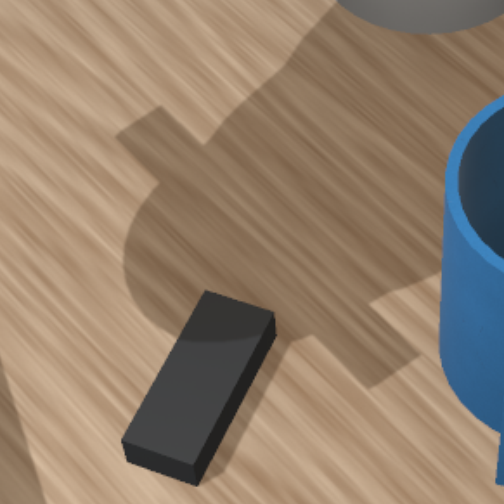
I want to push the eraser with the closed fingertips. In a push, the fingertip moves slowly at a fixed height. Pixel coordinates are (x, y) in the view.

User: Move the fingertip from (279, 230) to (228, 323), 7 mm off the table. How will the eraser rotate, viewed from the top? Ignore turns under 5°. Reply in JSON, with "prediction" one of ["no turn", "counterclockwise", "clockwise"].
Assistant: {"prediction": "no turn"}
